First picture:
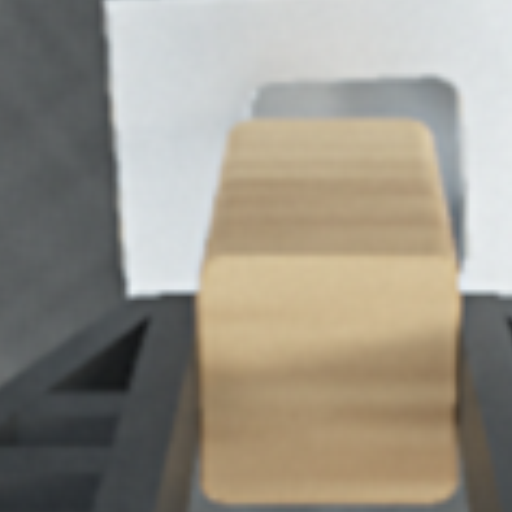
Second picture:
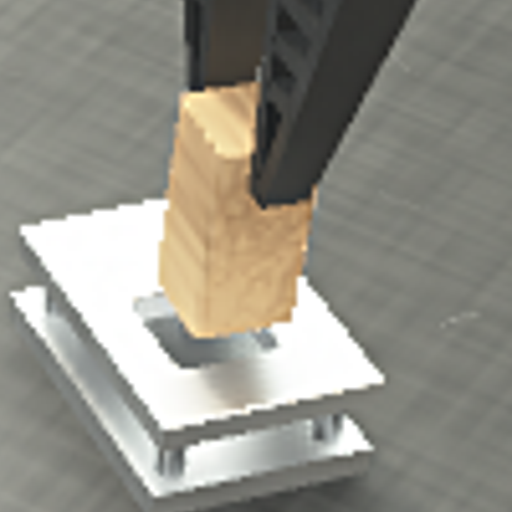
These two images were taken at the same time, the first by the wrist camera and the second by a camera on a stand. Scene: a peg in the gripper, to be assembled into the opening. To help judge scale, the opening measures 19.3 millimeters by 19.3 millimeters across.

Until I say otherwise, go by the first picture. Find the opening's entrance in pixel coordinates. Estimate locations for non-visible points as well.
[358, 184]

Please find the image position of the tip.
[328, 218]

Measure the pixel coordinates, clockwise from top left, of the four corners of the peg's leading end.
[225, 119], [432, 119], [430, 316], [227, 316]

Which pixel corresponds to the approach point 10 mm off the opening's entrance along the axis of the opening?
[360, 217]

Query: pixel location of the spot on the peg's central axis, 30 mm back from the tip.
[328, 346]

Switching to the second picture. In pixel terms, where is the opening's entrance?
[205, 323]

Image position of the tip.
[223, 299]

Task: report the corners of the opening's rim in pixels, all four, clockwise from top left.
[127, 299], [230, 278], [284, 347], [179, 370]

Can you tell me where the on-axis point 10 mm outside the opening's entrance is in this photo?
[213, 275]

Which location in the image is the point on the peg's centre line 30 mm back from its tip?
[247, 151]

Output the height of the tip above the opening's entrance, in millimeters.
7.0 mm

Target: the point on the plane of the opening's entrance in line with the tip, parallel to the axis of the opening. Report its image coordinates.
[217, 332]

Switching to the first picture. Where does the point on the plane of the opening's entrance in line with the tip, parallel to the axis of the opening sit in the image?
[328, 194]

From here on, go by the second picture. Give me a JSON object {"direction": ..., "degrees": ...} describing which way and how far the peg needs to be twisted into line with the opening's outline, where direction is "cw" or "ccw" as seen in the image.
{"direction": "ccw", "degrees": 3}

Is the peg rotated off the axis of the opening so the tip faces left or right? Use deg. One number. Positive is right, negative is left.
0

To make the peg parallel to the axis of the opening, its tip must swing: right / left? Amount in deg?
0°

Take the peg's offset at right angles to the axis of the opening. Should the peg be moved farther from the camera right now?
Yes

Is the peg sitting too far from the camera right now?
No

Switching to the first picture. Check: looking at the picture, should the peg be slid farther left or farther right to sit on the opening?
Farther right
